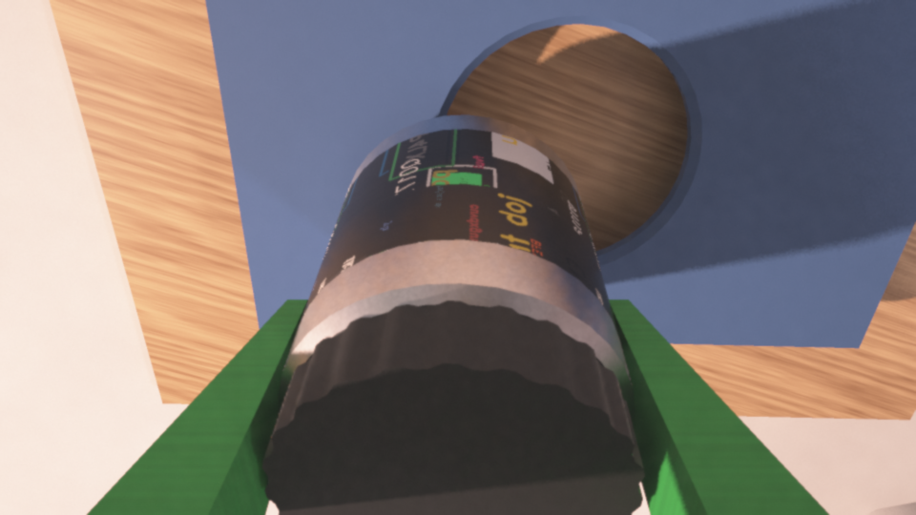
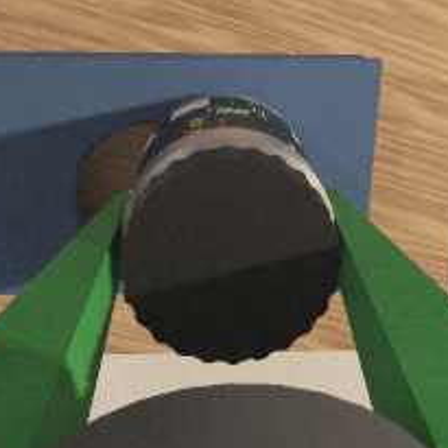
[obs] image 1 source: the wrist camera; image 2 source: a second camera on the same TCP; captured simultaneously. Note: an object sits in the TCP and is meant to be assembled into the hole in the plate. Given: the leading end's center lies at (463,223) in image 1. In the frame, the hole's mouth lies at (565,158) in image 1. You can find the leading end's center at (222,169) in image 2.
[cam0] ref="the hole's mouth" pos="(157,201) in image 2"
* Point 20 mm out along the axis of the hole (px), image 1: (579,191)
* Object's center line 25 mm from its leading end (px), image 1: (460,284)
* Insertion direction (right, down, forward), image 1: [0.00, -0.49, 0.87]
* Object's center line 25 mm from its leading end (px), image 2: (224,193)
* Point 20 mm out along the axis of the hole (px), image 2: (152,226)
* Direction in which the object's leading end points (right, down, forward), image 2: [-0.08, -0.24, 0.97]
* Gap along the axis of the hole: 0.54 cm
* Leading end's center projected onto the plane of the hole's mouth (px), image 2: (222,163)
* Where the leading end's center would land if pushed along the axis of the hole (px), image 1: (463,213)
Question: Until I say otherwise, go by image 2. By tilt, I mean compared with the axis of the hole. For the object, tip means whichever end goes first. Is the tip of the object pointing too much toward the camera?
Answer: No
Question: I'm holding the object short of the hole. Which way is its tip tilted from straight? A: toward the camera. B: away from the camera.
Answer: B
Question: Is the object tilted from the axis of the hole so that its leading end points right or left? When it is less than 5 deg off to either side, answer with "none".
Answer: none
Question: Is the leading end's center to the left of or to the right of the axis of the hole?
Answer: Right
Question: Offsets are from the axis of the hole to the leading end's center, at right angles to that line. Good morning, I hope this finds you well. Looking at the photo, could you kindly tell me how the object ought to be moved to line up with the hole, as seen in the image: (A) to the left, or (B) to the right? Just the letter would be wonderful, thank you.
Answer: A
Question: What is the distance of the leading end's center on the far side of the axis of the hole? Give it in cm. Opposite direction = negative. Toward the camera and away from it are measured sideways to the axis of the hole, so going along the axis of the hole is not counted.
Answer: -1.82
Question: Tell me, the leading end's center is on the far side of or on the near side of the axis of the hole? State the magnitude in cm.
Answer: 1.82 cm to the near side
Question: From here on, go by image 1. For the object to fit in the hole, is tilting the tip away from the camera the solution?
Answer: Yes
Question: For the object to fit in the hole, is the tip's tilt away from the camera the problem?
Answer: No
